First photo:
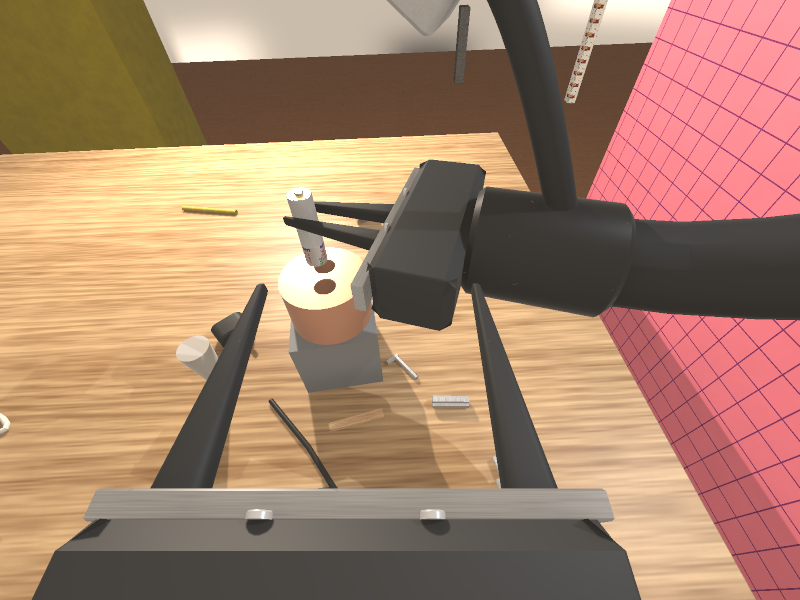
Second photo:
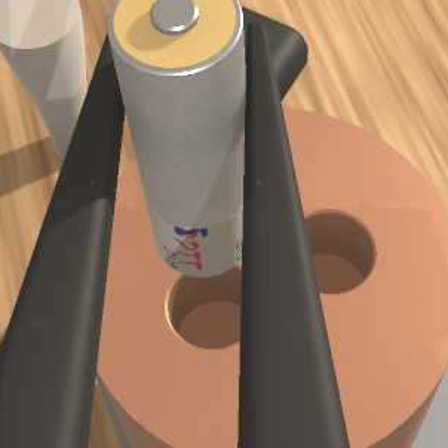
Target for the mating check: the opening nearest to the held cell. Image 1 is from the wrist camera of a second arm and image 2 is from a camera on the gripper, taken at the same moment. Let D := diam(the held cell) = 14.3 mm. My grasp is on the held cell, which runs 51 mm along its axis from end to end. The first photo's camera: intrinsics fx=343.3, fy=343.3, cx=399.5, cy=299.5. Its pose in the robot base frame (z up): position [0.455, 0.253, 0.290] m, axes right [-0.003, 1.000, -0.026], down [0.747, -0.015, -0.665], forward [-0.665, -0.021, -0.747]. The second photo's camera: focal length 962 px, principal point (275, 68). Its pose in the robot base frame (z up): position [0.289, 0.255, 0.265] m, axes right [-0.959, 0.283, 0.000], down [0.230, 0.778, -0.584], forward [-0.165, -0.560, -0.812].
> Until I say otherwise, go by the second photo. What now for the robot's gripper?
It's lined up and straight, so push it straight in.

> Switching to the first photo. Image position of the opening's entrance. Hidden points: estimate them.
(325, 286)

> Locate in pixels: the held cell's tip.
(317, 260)

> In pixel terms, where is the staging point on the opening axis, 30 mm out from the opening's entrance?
(316, 255)

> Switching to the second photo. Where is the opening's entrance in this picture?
(213, 303)

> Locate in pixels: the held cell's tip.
(203, 233)

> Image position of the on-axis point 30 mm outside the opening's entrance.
(202, 222)

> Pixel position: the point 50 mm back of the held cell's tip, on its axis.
(174, 18)

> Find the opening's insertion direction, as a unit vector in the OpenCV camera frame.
[0.00, 0.58, 0.81]

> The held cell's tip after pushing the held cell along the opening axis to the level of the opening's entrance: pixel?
(213, 300)

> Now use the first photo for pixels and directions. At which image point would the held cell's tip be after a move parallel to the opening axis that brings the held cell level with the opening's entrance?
(324, 286)
